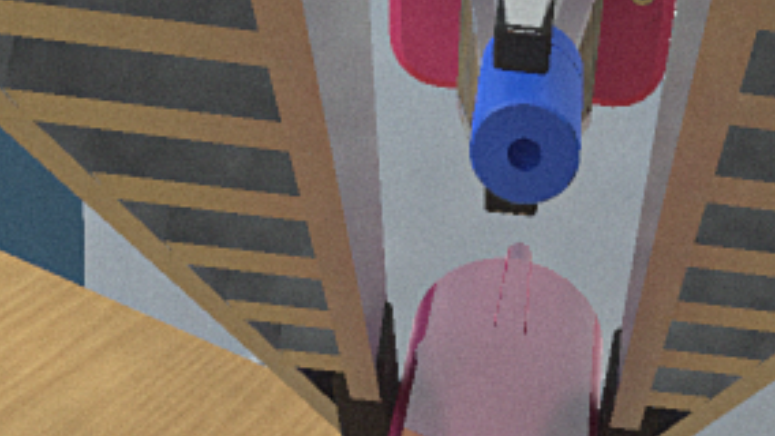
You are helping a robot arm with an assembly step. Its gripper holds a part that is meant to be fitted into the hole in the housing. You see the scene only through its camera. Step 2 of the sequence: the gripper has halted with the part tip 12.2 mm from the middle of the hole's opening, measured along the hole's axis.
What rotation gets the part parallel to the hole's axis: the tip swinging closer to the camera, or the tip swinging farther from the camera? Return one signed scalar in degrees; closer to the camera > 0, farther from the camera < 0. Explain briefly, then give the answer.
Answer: Tip at [519, 253]
30 mm back along its center line: [500, 400]
If it were straight, that would be at [506, 402]
The difference has a component of 0.6 px closer to the camera
At about 7.78 px/mm, that's 0.6 / 7.78 = 0.1 mm
Its rear end leans asin(0.1 / 30) = 0° that way
=> 0
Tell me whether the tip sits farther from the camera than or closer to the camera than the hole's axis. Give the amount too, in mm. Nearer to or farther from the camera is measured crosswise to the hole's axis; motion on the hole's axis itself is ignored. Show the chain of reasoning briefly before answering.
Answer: Tip at [519, 253], hole at [524, 154]
Gap along the axis ≈ 12.2 mm
Pushed straight in, it lands at [524, 203]
Its miss has a component of 48.3 px farther from the camera
Scale that way ≈ 7.5 px/mm
Offset = 48.3 / 7.5 = 6.4 mm
=> 6.4 mm farther
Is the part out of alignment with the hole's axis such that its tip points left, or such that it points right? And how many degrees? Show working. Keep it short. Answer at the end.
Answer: Tip at [519, 253]
30 mm back along its center line: [500, 400]
If it were straight, that would be at [506, 402]
The difference has a component of 6.6 px left
At about 9.52 px/mm, that's 6.6 / 9.52 = 0.7 mm
Its rear end leans asin(0.7 / 30) = 1° that way, so its tip points right
=> 1° right
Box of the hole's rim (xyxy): [507, 138, 542, 171]
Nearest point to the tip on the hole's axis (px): [520, 204]
